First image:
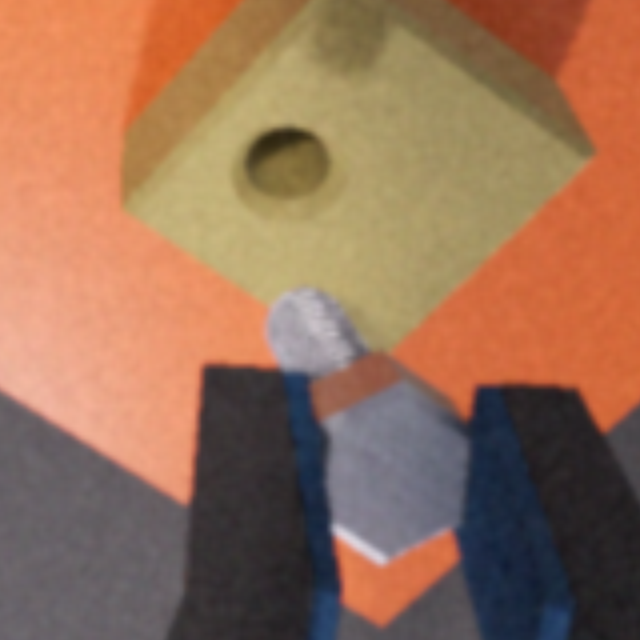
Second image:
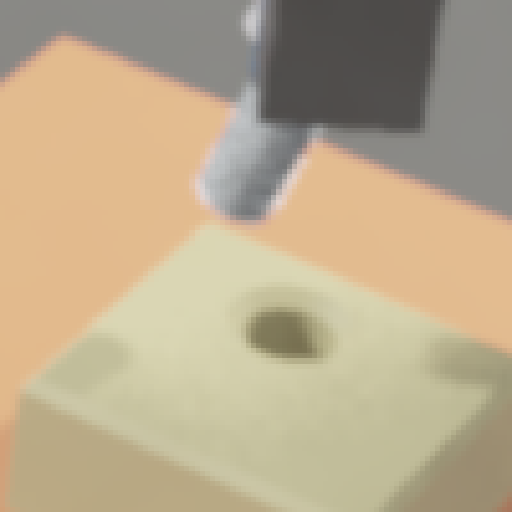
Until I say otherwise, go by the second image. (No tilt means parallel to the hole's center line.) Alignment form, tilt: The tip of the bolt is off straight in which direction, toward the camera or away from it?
The tip is off straight by 5° away from the camera.
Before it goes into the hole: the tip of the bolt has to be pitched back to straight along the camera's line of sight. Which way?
Toward the lens
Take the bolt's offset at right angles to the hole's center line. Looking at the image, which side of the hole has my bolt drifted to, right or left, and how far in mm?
Left, 8.7 mm
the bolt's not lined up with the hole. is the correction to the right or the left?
to the right
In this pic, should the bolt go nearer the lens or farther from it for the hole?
Farther
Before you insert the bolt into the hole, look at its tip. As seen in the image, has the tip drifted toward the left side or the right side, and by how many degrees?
The left side, 17 degrees
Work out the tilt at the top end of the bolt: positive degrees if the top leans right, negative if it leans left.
+17°
